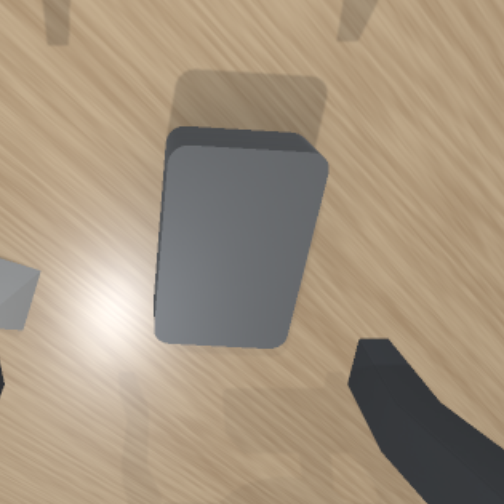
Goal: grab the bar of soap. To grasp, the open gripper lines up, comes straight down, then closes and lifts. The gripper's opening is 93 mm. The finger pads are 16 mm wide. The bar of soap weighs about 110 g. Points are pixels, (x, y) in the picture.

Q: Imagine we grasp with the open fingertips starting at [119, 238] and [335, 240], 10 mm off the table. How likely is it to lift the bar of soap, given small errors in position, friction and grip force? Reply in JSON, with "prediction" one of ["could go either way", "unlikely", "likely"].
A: {"prediction": "likely"}
